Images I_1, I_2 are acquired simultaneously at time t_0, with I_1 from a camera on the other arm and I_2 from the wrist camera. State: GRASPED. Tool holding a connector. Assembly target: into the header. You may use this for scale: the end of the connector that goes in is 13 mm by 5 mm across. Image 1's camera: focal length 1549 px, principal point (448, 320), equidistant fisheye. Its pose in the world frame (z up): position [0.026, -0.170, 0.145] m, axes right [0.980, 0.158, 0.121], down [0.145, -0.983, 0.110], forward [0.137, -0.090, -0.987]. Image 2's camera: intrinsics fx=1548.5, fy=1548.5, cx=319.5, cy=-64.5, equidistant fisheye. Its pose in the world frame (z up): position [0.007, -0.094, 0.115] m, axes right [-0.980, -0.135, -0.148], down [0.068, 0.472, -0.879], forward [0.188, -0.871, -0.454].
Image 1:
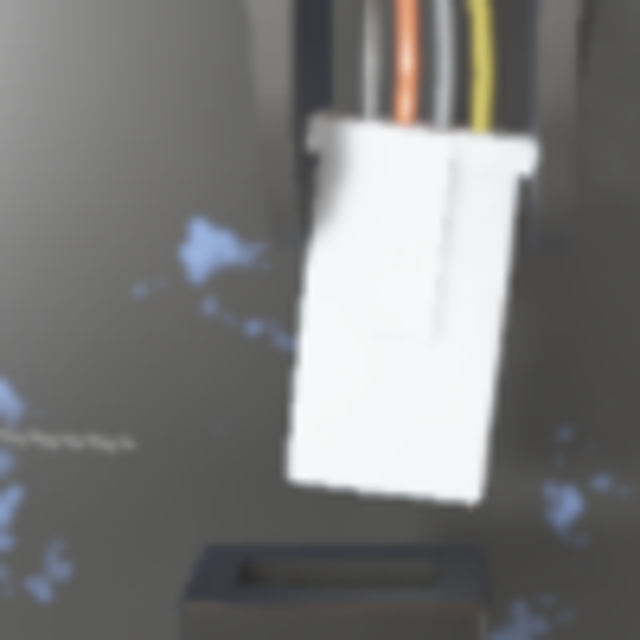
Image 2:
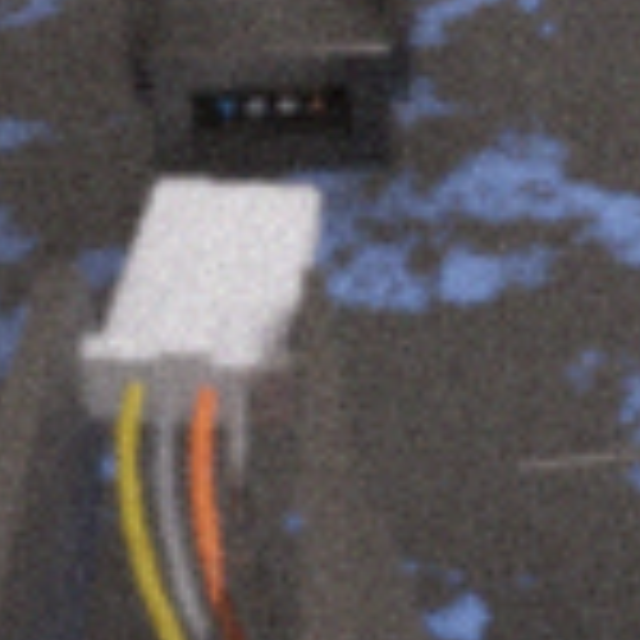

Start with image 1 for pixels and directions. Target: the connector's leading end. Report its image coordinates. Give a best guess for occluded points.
(386, 481)

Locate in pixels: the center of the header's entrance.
(337, 573)

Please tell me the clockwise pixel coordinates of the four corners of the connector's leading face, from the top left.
(297, 459), (479, 480), (479, 503), (288, 481)

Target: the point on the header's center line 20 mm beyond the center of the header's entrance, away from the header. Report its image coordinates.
(332, 274)

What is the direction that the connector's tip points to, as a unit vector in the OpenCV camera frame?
[-0.11, 0.97, 0.21]

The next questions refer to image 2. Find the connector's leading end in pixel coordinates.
(237, 209)

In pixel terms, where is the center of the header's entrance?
(271, 114)

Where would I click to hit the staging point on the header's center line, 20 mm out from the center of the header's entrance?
(269, 248)

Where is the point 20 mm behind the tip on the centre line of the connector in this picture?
(198, 355)

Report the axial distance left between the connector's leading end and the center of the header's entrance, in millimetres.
4.4 mm

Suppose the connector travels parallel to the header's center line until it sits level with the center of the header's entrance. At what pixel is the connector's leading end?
(238, 182)

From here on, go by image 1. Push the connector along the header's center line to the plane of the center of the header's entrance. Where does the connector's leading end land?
(386, 541)

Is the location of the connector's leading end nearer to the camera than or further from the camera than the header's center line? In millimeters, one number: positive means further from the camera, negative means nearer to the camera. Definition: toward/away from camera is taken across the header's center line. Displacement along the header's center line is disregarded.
+6.2

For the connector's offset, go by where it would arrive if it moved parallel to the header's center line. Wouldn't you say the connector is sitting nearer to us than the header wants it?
No

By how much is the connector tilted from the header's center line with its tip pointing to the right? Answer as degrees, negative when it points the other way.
-6
